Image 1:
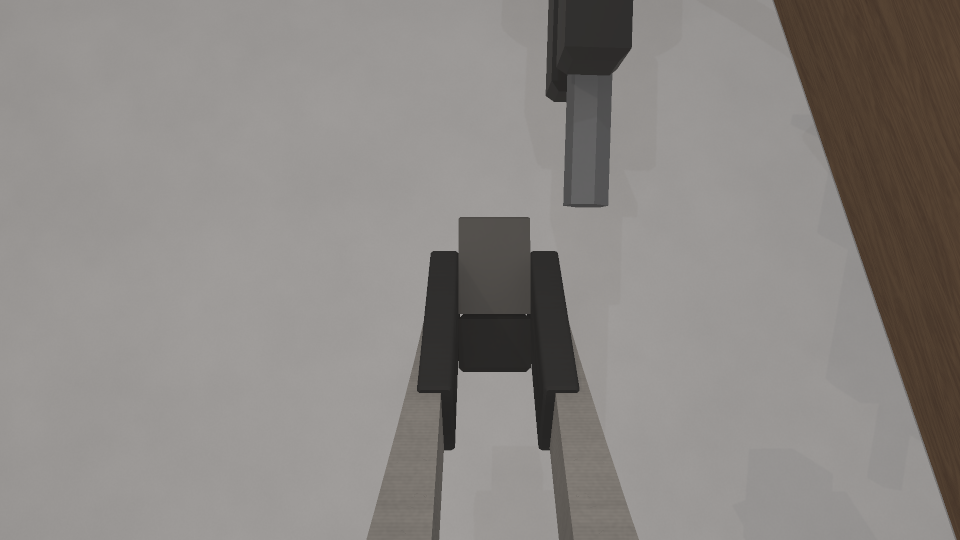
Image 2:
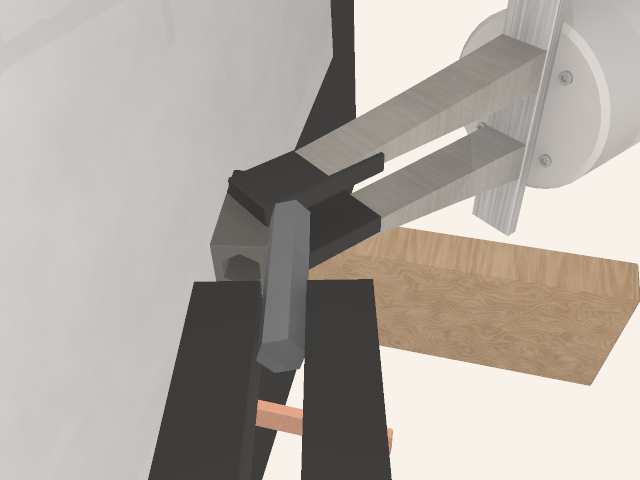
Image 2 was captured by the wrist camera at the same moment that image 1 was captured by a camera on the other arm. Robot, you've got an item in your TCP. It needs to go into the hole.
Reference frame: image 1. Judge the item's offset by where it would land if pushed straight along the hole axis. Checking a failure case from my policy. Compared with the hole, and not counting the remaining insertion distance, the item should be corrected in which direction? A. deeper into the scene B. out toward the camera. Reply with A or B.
A
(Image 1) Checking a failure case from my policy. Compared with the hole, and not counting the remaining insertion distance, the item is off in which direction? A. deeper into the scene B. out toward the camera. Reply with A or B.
B
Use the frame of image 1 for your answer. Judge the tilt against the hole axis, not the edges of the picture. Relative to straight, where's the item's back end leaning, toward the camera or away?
It's leaning toward the camera.
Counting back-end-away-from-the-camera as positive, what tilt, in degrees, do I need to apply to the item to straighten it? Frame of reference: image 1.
4 degrees
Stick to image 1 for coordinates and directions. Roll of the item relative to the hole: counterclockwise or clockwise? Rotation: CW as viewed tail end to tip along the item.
Clockwise
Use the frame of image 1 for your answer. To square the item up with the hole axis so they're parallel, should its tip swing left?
No
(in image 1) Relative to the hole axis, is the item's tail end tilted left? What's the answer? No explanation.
No
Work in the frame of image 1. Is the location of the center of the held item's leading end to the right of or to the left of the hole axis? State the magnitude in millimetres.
Right, 21.8 mm
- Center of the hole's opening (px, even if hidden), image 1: (493, 221)
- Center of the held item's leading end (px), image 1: (585, 205)
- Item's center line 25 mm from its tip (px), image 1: (588, 95)
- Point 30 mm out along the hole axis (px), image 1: (493, 104)
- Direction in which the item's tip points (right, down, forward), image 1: [-0.03, 1.00, 0.01]
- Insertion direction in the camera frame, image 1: [0.00, 1.00, -0.07]
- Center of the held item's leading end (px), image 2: (290, 215)
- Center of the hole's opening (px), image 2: (241, 270)
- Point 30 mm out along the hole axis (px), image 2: (219, 356)
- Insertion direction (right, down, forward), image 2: [0.07, -0.65, 0.76]
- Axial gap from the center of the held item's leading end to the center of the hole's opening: 1.4 mm
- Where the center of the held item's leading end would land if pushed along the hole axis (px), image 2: (291, 212)
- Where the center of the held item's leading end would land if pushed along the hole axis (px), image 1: (585, 211)
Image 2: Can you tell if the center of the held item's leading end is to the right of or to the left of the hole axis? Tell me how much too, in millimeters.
Right, 9.3 mm
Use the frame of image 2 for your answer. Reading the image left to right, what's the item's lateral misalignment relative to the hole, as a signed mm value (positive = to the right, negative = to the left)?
+9.3 mm
